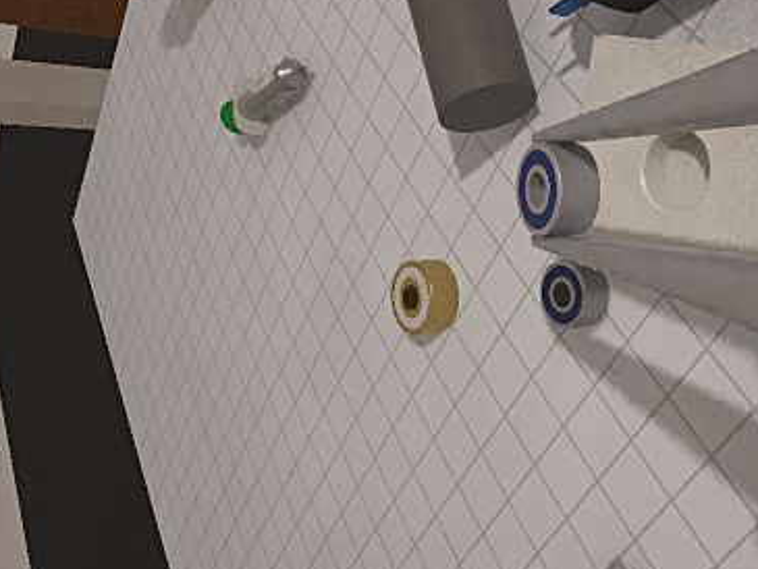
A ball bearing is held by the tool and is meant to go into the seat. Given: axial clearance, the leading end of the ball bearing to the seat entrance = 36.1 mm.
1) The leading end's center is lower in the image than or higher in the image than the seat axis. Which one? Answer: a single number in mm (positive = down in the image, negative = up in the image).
5
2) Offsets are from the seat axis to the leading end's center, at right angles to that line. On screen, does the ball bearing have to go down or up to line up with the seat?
Up
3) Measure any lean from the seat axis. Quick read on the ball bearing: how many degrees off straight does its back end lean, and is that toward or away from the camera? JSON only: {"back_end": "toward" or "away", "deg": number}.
{"back_end": "away", "deg": 13}
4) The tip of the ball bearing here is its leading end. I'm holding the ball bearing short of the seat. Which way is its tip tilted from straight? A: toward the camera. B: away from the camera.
A
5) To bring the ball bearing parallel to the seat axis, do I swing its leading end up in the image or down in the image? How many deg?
2 degrees down
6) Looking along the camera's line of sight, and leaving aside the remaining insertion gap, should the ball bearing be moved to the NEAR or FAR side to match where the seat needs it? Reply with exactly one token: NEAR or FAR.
FAR
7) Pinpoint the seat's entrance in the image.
(673, 170)
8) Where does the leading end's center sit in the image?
(575, 189)
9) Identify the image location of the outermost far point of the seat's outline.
(642, 169)
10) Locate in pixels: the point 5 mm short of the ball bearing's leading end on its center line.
(555, 189)
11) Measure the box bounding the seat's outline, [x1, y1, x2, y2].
[642, 128, 707, 211]
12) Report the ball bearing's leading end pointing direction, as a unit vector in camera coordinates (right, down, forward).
[0.87, -0.01, 0.50]
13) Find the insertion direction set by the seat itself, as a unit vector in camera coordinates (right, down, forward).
[0.73, 0.01, 0.69]
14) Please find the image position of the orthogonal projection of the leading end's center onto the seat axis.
(570, 164)
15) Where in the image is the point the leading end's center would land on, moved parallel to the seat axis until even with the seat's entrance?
(679, 191)
